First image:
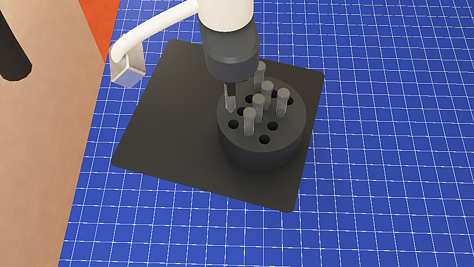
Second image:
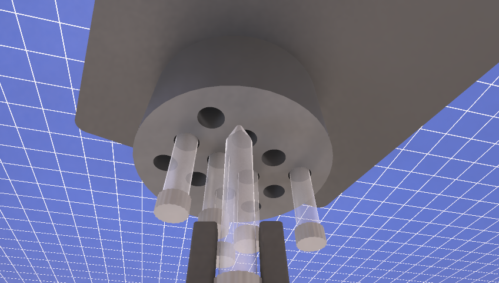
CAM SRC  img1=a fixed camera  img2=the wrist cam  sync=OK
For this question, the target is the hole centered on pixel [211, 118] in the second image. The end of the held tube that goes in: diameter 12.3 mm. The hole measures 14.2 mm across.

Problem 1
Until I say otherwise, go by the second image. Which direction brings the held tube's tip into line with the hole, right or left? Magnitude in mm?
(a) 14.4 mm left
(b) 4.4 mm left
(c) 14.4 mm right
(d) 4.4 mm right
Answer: a
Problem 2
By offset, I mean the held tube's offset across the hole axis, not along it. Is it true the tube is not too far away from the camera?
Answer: Yes
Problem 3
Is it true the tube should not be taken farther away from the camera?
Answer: No
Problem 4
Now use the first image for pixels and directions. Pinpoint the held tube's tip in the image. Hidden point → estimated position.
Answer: (230, 111)
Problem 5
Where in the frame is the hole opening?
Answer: (233, 124)
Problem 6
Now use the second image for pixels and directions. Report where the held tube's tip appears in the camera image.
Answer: (239, 127)
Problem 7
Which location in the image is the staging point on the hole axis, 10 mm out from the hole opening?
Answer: (209, 130)
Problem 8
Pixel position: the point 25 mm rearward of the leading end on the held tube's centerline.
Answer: (238, 164)
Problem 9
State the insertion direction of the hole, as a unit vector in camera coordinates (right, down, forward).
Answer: [-0.01, -0.68, 0.73]
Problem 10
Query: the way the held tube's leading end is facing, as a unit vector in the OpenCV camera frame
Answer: [-0.02, -0.67, 0.74]
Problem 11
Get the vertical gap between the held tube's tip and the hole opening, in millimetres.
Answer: 7.8
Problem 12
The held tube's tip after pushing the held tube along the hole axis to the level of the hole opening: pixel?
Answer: (239, 117)
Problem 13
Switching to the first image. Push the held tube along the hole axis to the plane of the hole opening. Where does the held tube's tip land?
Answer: (231, 114)
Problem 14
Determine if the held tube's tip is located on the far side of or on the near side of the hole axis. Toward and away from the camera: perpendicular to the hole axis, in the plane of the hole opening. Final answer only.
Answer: far side
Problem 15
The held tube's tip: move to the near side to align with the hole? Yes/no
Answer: yes
